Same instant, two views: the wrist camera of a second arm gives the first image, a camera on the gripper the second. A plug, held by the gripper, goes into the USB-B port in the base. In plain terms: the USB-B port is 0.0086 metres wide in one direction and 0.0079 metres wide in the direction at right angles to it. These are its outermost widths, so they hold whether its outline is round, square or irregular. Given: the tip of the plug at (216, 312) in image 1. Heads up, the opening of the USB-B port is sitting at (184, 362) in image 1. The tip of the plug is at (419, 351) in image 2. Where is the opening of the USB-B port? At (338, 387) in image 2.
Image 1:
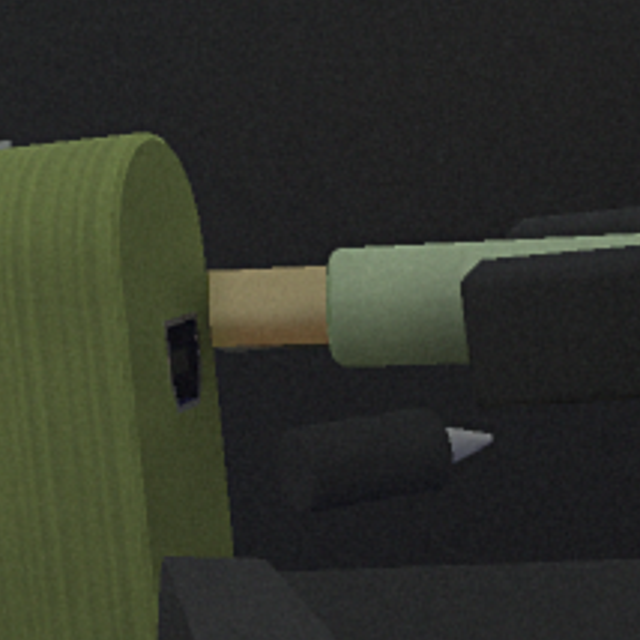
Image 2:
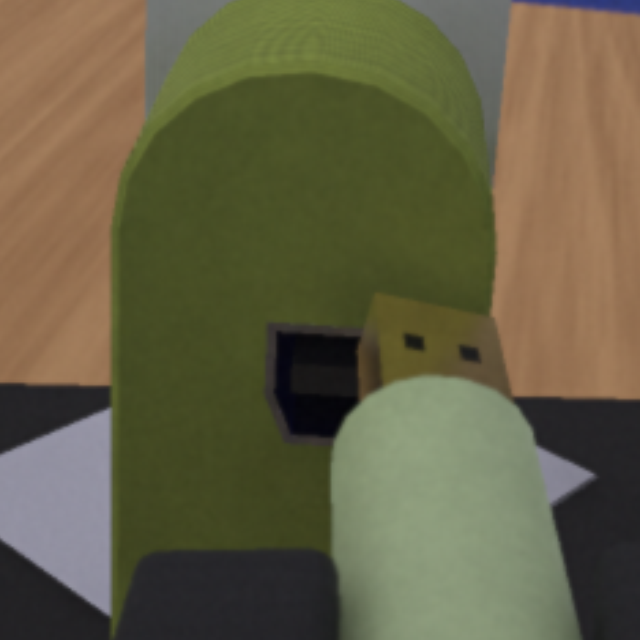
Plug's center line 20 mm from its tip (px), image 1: (419, 304)
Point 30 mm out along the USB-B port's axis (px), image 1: (495, 342)
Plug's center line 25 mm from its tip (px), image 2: (452, 602)
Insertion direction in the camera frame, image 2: [0.00, -0.38, 0.93]
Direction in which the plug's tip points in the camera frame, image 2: [-0.06, -0.42, 0.91]
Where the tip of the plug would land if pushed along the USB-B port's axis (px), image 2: (419, 336)
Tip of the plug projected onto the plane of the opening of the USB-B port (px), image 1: (196, 314)
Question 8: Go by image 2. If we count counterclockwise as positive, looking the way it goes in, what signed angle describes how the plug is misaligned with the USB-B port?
-11°
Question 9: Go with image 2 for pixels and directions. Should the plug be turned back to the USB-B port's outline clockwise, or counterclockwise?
counterclockwise
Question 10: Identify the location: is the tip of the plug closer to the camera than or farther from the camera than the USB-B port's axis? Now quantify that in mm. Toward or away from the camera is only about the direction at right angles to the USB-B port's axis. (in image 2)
Closer, 4.1 mm
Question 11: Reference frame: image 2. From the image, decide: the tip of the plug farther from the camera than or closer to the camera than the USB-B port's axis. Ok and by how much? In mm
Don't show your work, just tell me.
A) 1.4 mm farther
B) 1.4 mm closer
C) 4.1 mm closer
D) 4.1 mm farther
C
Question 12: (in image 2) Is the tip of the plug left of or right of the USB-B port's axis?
Right
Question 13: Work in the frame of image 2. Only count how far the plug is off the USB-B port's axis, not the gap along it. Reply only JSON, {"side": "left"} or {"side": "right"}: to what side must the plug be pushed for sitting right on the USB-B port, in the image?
{"side": "left"}
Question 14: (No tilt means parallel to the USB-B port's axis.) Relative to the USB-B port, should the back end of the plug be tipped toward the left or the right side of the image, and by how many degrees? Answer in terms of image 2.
Toward the left side, 4 degrees
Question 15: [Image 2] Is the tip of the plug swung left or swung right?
It's swung left.
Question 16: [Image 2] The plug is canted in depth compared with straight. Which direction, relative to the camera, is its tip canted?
Toward the camera
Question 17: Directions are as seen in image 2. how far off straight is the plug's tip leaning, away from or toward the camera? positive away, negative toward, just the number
-2°
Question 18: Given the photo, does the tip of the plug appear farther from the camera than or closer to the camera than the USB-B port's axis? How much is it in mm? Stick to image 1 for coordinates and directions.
Farther, 4.7 mm
